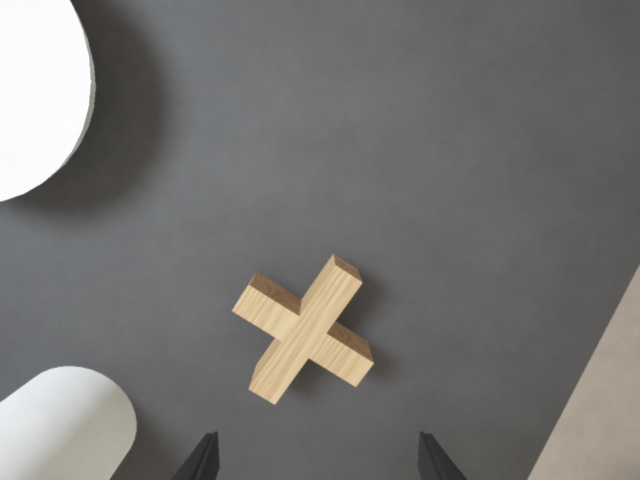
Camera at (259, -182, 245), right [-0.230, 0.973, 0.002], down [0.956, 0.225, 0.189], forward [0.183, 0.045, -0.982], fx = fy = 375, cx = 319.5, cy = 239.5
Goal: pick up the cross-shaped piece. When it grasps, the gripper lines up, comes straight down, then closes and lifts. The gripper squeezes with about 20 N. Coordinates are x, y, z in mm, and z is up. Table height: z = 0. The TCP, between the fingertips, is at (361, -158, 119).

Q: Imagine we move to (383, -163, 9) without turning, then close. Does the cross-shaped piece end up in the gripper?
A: No.

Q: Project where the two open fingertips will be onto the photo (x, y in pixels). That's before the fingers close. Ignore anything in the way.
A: (248, 355) and (360, 355)
